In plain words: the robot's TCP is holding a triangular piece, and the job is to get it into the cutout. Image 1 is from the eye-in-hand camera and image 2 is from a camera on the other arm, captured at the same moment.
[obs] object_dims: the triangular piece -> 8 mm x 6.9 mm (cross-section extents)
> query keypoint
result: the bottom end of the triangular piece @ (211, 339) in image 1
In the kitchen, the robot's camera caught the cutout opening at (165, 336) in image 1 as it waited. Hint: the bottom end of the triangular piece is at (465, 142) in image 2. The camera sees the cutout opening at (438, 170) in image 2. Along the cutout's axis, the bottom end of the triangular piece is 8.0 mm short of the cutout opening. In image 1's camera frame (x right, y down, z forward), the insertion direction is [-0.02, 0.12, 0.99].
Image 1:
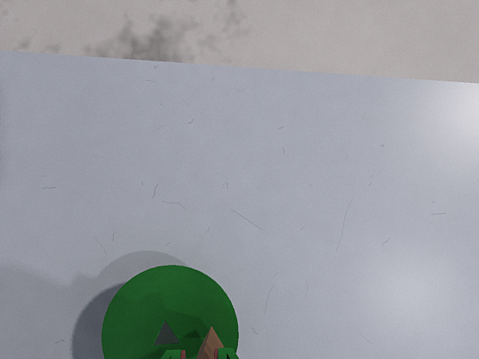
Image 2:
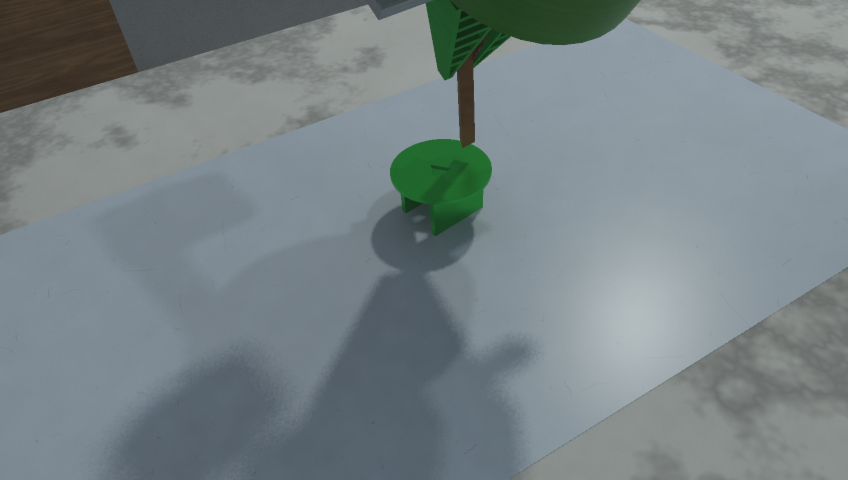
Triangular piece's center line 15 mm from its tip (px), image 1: (208, 351)
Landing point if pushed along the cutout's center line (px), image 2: (465, 156)
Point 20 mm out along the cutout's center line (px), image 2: (437, 135)
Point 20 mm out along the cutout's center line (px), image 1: (156, 352)
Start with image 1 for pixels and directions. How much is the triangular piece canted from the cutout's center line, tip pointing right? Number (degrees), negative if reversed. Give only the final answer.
1.2
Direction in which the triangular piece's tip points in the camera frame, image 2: [0.08, 0.71, 0.70]
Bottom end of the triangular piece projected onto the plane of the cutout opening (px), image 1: (212, 334)
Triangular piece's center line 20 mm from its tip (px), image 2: (464, 107)
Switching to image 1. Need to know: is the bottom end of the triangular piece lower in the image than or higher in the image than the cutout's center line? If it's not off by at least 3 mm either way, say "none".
none
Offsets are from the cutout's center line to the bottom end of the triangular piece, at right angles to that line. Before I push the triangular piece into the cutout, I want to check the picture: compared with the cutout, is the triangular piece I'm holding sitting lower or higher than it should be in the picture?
higher
